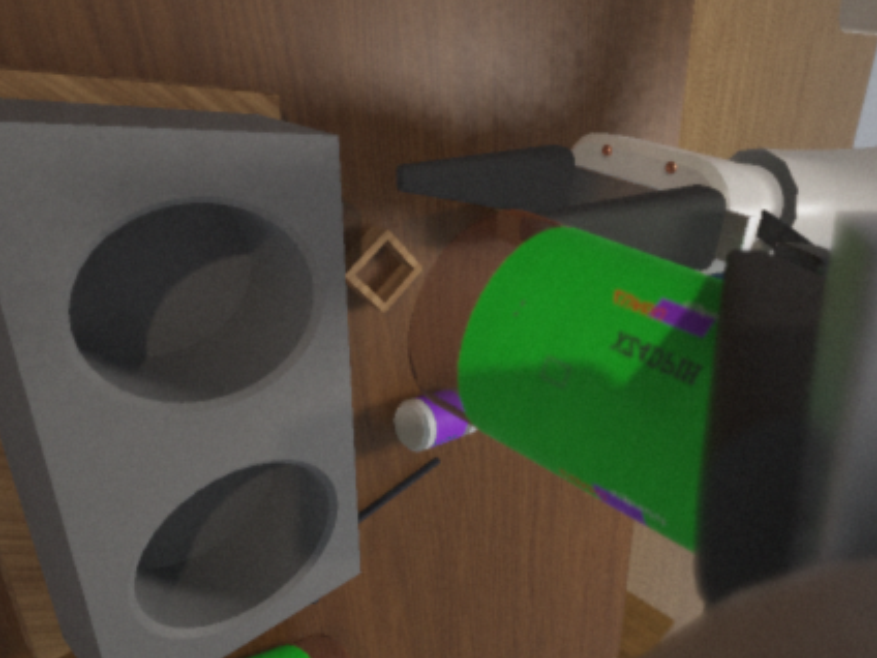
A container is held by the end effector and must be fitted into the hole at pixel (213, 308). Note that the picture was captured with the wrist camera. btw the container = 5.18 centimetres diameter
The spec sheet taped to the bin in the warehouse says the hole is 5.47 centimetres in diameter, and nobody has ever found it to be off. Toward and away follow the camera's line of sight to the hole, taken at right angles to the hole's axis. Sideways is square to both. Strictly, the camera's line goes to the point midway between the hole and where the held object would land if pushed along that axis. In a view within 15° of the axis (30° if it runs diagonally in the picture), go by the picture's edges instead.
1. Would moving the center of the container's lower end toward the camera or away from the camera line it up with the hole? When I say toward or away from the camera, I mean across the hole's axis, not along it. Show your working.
Leading end at (491, 310), hole at (213, 308)
Gap along the axis ≈ 68.1 mm
Pushed straight in, it lands at (329, 243)
Its miss has a component of 62.3 px away from the camera
Scale that way ≈ 3.59 px/mm
Offset = 62.3 / 3.59 = 17.4 mm
=> Toward
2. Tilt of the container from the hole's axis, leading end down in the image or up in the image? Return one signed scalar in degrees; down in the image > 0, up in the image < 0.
-1
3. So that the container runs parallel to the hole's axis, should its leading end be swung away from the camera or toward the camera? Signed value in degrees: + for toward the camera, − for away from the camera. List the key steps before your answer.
Leading end at (491, 310)
50 mm back along its center line: (665, 390)
If it were straight, that would be at (662, 382)
The difference has a component of 6.7 px away from the camera
At about 2.0 px/mm, that's 6.7 / 2.0 = 3.4 mm
Its back end leans asin(3.4 / 50) = 4° that way, so its leading end points toward the camera
=> -4
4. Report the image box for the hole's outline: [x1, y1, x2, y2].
[72, 204, 317, 405]
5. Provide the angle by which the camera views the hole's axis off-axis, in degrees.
29°
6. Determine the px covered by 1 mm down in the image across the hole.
4.0
